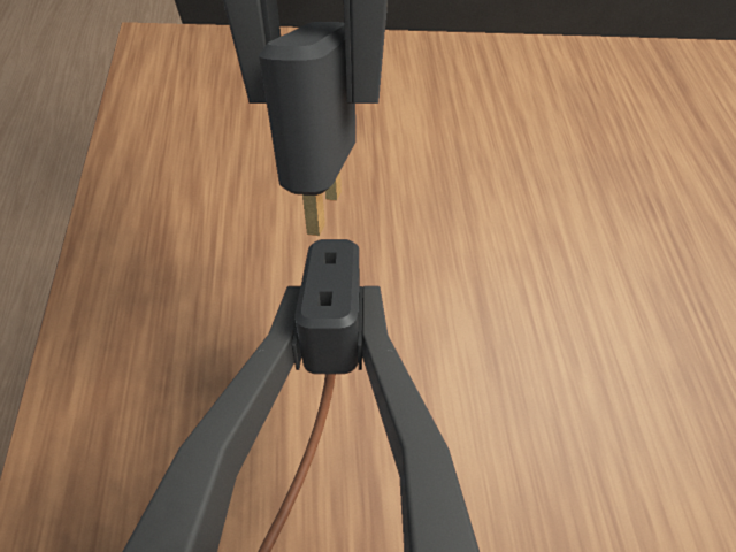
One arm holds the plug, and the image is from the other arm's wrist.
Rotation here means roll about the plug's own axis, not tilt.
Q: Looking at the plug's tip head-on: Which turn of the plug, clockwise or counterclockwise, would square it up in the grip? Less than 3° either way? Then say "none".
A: clockwise
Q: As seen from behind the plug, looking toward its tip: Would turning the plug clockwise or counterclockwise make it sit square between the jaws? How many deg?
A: counterclockwise, 10°
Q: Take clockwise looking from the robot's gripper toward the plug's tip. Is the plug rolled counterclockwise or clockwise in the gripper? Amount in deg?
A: clockwise, 10°
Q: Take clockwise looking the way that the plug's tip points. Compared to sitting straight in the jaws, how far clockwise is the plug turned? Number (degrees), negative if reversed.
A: 10
